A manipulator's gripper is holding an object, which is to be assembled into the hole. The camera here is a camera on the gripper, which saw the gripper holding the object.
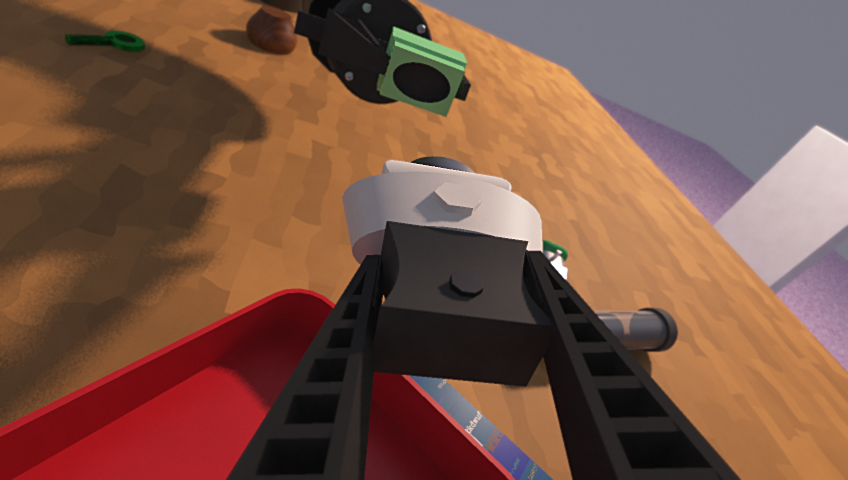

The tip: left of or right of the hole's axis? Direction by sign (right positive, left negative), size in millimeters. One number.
2.9

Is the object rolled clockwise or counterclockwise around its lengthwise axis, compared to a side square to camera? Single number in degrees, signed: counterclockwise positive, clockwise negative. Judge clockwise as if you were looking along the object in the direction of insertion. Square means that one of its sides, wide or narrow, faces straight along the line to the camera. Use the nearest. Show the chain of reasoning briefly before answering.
Across its tip, its midline runs from (405, 170) to (473, 181)
Square to the camera, that would run from (405, 180) to (475, 171)
So it's rolled about 18° clockwise
Final answer: -18

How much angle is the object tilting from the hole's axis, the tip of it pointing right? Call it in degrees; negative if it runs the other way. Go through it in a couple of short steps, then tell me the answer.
Tip at (440, 175)
50 mm back along its center line: (451, 278)
If it were straight, that would be at (453, 279)
The difference has a component of 1.4 px left
At about 4.26 px/mm, that's 1.4 / 4.26 = 0.3 mm
Its tail end leans asin(0.3 / 50) = 0° that way
Final answer: 0

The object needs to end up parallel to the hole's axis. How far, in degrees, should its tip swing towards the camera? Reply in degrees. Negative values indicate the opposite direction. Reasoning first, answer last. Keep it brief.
If it were straight, the object would be seen about 29° from end-on
It's seen about 29° from end-on
Its tail end leans 29 - 29 = 0°
Final answer: 0

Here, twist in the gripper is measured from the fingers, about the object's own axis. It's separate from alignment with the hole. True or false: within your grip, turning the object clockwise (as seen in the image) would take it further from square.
True

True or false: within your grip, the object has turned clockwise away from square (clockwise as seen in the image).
True

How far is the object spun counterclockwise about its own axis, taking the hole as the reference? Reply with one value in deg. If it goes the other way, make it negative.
9

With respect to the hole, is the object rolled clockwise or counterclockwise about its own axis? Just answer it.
counterclockwise

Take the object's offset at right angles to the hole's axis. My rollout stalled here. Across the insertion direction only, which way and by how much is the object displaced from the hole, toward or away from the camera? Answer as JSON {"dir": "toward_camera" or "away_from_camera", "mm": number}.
{"dir": "away_from_camera", "mm": 8.2}

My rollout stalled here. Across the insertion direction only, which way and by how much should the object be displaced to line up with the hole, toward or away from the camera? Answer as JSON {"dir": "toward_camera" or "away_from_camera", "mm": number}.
{"dir": "toward_camera", "mm": 8.2}
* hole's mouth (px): (421, 83)
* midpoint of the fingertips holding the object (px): (453, 266)
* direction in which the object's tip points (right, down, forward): [-0.03, -0.60, 0.80]
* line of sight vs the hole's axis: 18°
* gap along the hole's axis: 69.9 mm
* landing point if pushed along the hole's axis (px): (430, 100)
